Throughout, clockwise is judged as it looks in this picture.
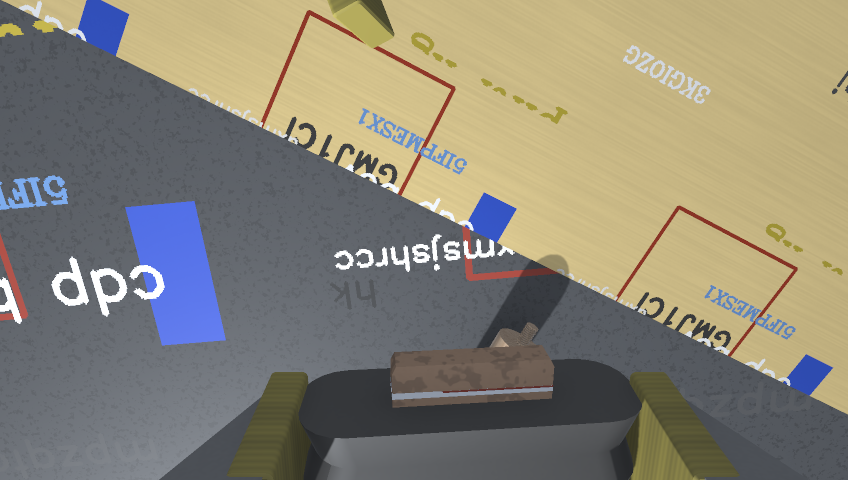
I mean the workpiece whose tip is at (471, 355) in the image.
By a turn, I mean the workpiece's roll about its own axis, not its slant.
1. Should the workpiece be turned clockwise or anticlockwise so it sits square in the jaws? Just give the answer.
clockwise

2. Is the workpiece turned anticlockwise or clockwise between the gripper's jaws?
anticlockwise
